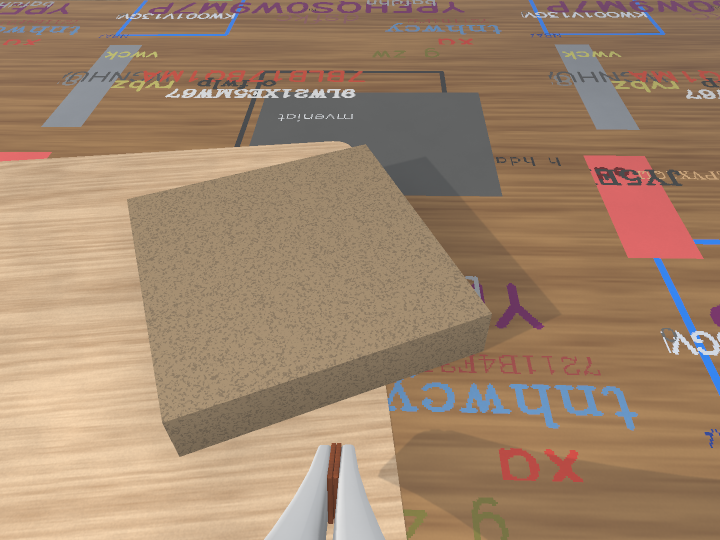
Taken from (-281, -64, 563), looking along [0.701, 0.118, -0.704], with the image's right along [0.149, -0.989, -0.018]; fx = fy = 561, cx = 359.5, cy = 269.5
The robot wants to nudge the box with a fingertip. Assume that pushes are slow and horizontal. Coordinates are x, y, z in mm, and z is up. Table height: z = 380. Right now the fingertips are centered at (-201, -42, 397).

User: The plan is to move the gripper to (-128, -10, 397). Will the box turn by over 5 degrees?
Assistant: No

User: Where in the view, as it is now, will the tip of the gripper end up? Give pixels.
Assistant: (292, 286)

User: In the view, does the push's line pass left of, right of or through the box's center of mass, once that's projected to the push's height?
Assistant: Through it
